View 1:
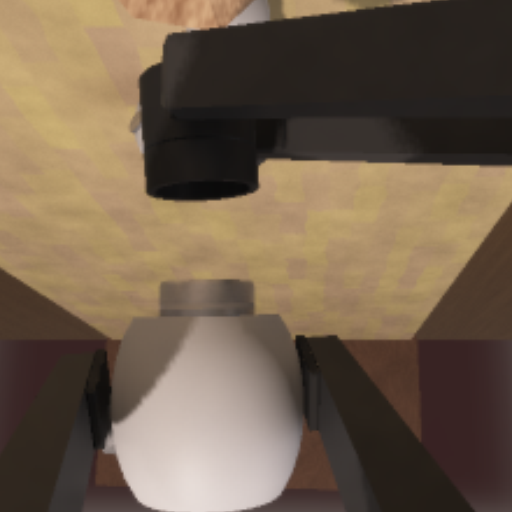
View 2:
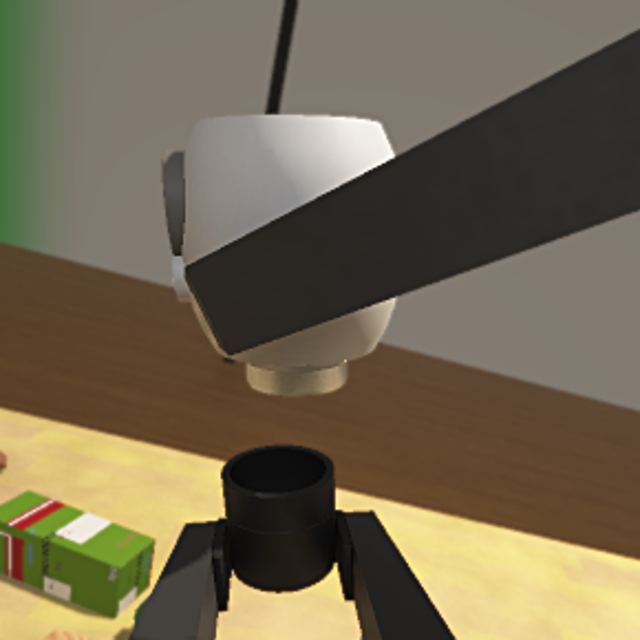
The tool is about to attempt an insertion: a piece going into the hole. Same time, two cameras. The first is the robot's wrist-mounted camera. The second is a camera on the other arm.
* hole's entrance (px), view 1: (203,190)
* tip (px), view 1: (207,281)
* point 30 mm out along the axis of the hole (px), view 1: (212,331)
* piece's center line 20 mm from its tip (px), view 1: (208,379)
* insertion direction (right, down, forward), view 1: [-0.07, -1.00, 0.00]
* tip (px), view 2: (297,381)
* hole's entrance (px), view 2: (278,469)
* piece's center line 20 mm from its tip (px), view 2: (294,272)
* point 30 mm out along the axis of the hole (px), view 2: (269,326)
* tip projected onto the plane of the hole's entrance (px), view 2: (301,470)
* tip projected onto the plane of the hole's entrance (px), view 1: (200,186)
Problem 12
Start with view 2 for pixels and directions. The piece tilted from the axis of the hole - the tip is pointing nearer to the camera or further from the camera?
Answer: nearer
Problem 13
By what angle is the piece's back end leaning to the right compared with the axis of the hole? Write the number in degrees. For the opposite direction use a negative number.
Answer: 1
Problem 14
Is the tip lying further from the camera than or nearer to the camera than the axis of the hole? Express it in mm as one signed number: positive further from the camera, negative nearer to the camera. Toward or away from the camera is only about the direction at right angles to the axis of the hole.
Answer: -1.0
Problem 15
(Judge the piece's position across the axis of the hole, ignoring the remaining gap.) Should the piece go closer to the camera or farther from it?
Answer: Farther
